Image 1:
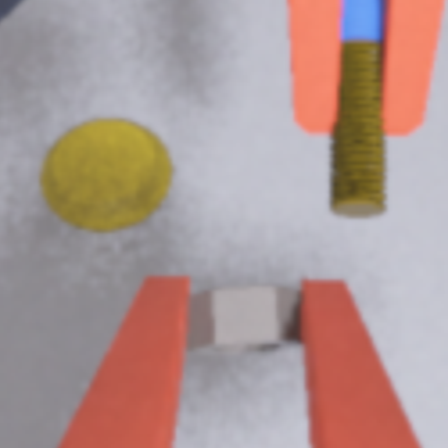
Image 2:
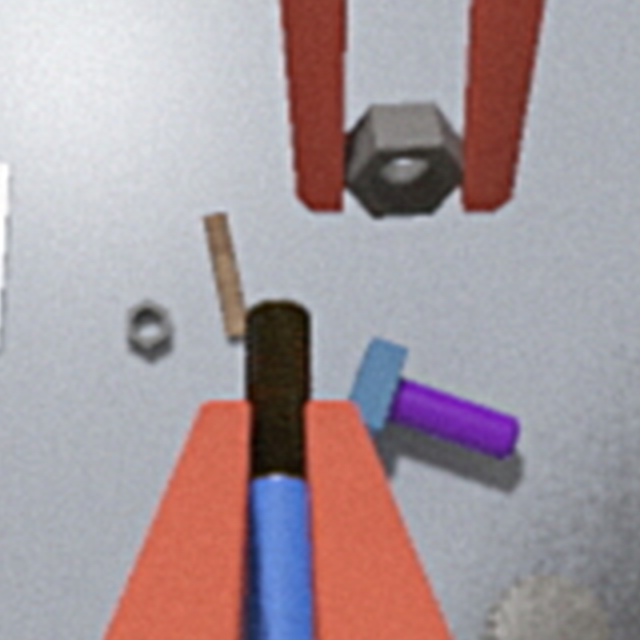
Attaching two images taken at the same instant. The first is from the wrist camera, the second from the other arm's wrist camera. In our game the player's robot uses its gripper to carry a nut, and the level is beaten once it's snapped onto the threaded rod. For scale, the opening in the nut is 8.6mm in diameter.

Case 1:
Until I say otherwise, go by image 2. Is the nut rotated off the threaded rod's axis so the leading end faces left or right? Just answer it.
Right
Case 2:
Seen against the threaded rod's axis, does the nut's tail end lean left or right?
Left
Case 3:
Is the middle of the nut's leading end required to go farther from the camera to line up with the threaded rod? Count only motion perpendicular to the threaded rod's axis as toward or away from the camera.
Yes
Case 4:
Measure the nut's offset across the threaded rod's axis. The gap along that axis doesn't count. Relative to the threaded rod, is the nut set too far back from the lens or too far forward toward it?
Too far forward toward the lens, 6.9 mm.
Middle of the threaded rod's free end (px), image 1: (358, 211)
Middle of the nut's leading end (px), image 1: (243, 293)
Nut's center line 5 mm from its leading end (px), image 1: (245, 333)
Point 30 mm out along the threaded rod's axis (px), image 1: (357, 440)
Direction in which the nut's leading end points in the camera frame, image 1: [-0.06, -0.98, 0.21]
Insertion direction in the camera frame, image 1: [0.02, -0.96, 0.26]
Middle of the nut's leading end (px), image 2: (406, 184)
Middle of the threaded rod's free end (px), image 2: (278, 314)
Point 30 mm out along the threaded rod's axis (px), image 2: (278, 113)
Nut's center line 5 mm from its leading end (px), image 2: (400, 152)
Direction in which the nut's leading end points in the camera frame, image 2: [0.09, 0.82, -0.56]
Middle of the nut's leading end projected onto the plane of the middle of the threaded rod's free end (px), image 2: (411, 277)
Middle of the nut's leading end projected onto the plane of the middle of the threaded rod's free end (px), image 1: (245, 192)
